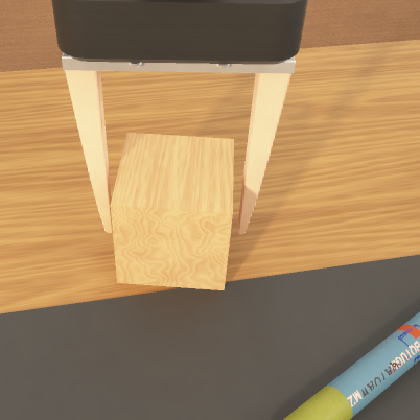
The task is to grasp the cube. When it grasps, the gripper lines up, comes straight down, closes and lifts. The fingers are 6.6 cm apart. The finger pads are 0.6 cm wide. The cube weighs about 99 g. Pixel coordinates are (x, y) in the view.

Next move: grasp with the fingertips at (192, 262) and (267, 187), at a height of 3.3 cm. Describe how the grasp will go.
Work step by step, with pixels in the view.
Way in: clear.
The fingers overlap it by 2.2 cm from their tips.
They meet a corner or a slope.
That's too steep for friction to hold.
Answer: It slips out as the fingers close.
